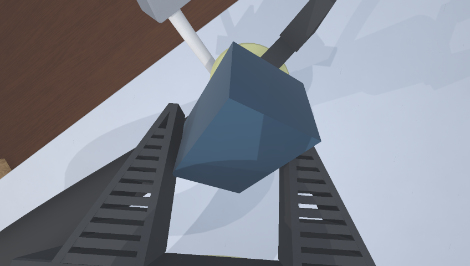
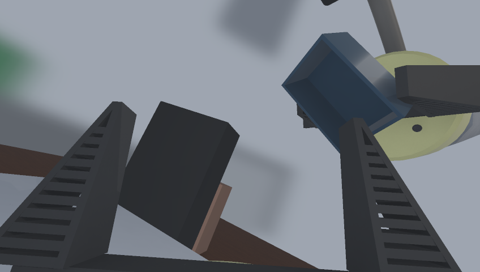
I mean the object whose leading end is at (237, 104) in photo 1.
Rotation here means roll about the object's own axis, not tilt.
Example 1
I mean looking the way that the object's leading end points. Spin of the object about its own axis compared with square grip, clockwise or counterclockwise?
Clockwise
